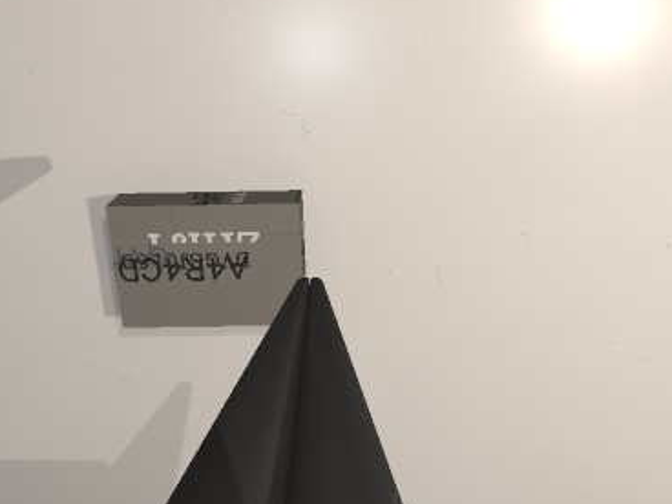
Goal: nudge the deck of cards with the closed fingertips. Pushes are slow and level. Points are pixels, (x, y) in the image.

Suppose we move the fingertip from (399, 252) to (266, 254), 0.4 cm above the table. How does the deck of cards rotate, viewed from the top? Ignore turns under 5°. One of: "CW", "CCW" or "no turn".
no turn
